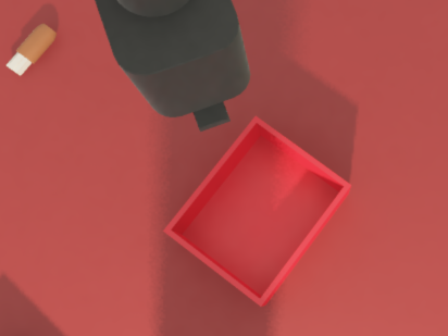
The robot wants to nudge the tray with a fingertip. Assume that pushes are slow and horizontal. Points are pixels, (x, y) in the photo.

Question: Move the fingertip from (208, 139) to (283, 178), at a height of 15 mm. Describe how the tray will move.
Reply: It slides, and turns clockwise by about 30° (seen from above).
